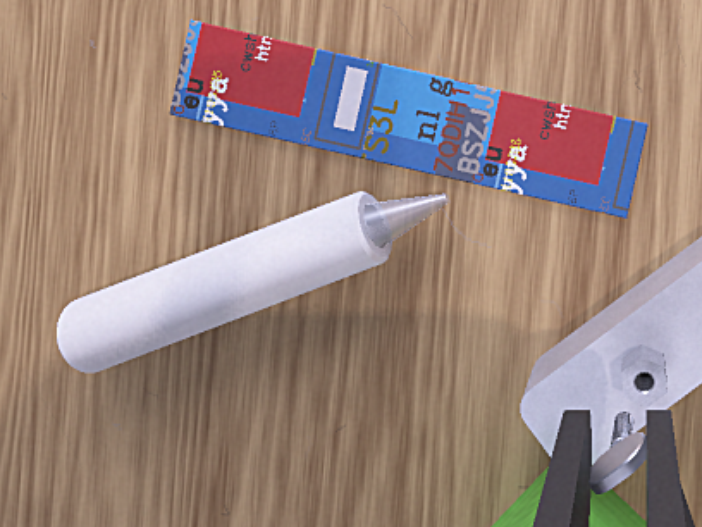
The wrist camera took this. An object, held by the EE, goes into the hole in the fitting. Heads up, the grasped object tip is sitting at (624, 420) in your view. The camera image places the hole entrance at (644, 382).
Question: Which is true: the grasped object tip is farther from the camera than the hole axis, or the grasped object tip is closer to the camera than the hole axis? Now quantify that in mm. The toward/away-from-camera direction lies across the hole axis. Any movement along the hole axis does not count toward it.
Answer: 1.7 mm farther
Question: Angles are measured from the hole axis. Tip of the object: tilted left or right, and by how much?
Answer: Right by 3°
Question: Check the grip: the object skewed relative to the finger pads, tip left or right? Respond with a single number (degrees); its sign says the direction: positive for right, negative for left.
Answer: +3
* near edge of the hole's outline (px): (644, 373)
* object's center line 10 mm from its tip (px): (620, 447)
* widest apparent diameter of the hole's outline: 19 px
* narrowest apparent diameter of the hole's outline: 19 px
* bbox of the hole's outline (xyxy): [634, 373, 653, 392]
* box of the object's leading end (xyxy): [614, 410, 634, 430]
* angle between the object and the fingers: 3°
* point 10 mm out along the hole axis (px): (644, 403)
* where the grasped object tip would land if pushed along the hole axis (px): (625, 389)
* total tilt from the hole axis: 3°
